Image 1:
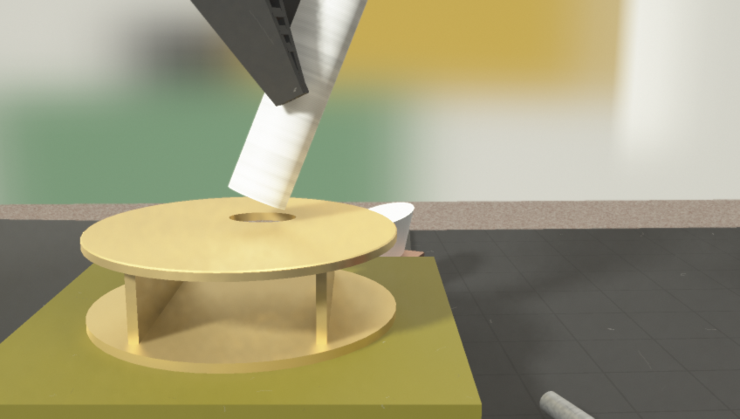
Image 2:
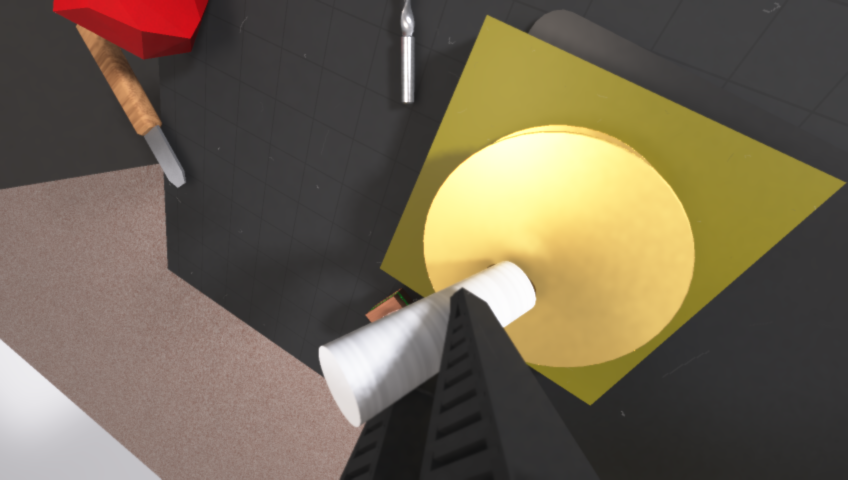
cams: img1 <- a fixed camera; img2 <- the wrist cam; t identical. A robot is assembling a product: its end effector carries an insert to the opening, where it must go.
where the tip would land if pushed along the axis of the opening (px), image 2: (518, 276)
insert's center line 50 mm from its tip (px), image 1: (312, 55)
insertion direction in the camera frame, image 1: [-0.01, 0.98, 0.21]
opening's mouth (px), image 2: (509, 283)
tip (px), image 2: (515, 284)
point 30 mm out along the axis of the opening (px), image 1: (260, 128)
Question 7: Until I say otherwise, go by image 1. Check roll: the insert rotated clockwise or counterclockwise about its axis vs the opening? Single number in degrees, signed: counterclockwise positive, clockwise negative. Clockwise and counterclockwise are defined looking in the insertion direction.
-17
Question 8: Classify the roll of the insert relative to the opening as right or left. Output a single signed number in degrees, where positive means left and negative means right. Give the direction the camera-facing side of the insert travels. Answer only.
+17
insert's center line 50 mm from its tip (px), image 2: (422, 338)
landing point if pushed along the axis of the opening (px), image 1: (257, 220)
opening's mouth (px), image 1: (262, 217)
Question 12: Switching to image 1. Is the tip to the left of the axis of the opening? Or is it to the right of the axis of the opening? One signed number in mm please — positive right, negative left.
-1.9
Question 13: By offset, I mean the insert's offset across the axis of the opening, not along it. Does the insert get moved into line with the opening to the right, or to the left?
right
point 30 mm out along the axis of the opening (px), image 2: (493, 323)
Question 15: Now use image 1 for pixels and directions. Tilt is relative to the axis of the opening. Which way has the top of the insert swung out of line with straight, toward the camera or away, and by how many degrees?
Away from the camera, 5°
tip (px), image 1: (256, 197)
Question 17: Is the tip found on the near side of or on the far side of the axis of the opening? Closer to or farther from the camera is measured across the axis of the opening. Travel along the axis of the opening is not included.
near side
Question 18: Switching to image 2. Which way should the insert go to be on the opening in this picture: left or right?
left
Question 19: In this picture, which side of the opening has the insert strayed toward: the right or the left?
It has strayed toward the right.
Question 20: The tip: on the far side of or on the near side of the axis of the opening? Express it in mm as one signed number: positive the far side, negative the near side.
-4.7
